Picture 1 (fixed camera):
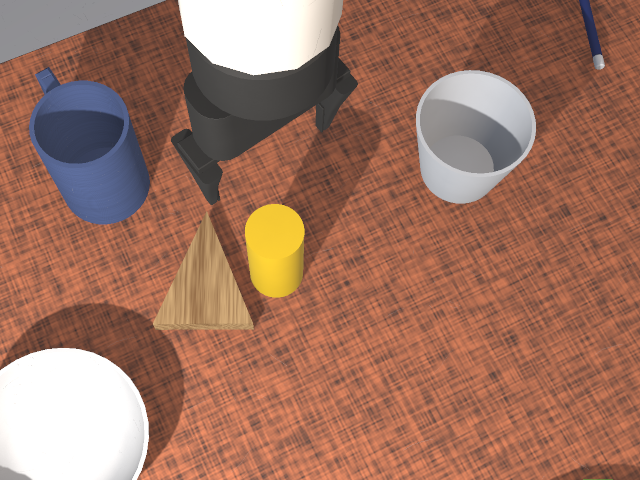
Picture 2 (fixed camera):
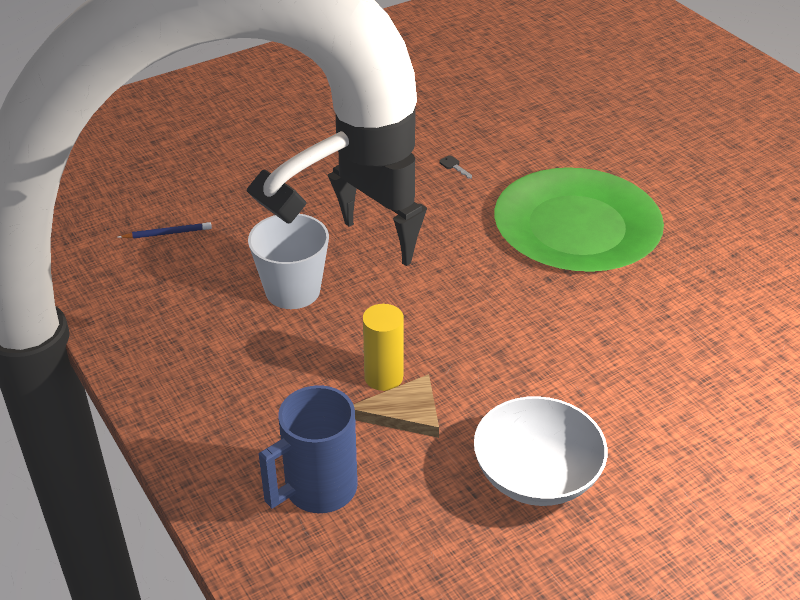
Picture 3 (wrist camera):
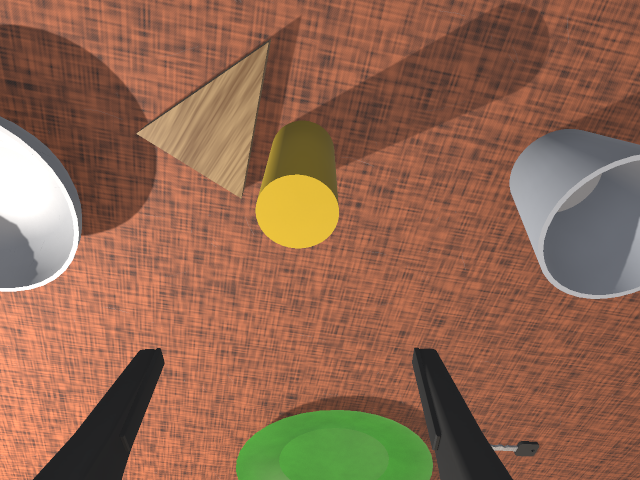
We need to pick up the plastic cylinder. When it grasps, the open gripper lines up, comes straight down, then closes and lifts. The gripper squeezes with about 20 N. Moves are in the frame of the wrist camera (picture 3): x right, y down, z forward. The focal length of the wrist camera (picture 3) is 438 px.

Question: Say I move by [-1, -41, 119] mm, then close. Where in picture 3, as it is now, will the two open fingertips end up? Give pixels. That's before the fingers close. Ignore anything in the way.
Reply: [234, 230] and [366, 230]

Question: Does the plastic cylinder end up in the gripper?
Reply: No.

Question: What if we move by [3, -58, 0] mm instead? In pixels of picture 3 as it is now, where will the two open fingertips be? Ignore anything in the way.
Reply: [174, 163] and [423, 162]

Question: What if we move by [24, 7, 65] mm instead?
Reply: [267, 332] and [435, 332]

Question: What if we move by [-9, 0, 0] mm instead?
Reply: [133, 355] and [382, 354]

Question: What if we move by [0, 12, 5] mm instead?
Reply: [168, 389] and [409, 388]
